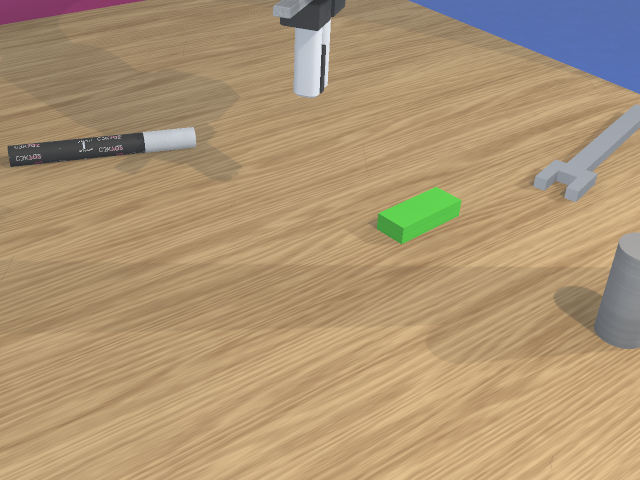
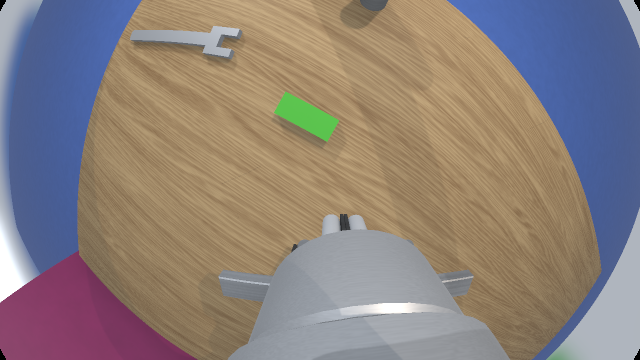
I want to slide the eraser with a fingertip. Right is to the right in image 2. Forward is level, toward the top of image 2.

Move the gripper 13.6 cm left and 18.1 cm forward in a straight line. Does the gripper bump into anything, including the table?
No.
